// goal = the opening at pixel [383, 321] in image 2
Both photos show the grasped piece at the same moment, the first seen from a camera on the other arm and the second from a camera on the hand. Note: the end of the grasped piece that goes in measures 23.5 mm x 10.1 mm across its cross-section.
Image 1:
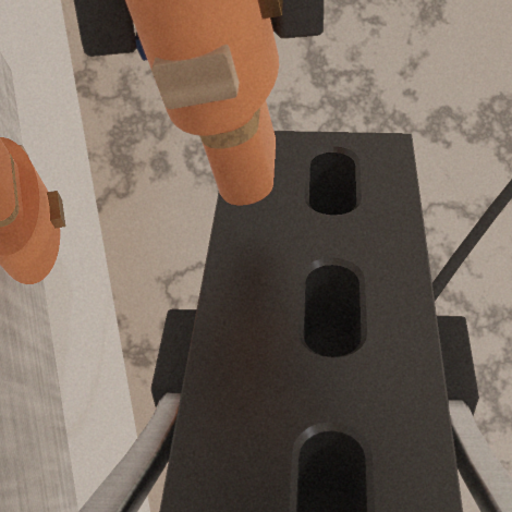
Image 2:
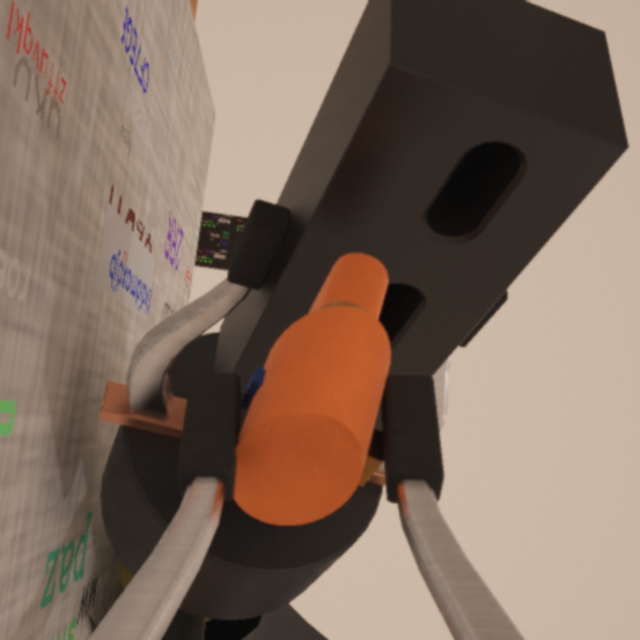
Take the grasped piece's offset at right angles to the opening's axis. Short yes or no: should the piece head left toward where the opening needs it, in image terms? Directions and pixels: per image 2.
No
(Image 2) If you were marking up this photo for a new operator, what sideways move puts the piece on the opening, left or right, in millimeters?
Right, 7.2 mm
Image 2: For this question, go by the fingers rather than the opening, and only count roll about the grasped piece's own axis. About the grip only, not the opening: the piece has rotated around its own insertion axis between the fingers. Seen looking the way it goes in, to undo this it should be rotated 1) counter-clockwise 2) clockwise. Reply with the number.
1
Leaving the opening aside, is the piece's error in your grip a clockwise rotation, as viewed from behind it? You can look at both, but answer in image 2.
Yes
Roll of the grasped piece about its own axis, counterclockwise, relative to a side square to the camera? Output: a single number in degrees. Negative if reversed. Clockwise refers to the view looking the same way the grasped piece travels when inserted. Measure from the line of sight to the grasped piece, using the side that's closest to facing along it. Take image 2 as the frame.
-9
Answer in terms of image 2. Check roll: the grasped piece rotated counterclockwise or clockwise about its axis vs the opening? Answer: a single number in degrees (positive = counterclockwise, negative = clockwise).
1
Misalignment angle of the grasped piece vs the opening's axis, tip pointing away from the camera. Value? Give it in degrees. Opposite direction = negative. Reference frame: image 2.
4
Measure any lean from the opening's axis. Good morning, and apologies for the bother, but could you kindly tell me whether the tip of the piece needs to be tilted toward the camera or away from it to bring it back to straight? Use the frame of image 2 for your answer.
Toward
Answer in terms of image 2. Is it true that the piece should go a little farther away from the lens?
Yes
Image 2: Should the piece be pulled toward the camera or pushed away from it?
pushed
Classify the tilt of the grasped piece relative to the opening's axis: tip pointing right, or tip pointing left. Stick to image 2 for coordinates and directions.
Right
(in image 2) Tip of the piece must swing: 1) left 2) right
1
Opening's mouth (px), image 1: (332,304)
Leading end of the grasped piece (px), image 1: (249,168)
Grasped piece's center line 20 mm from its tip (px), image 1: (220,70)
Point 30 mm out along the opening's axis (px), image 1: (339,166)
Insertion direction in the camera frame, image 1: [-0.01, 0.68, 0.73]
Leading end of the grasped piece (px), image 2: (348,295)
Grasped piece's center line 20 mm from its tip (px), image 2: (322,377)
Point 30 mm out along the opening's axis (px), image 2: (381,439)
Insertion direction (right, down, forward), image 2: [0.07, -0.83, 0.55]
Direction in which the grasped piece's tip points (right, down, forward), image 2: [0.25, -0.78, 0.58]
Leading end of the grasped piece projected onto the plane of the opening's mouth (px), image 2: (350,236)
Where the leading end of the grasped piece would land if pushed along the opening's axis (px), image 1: (253,229)
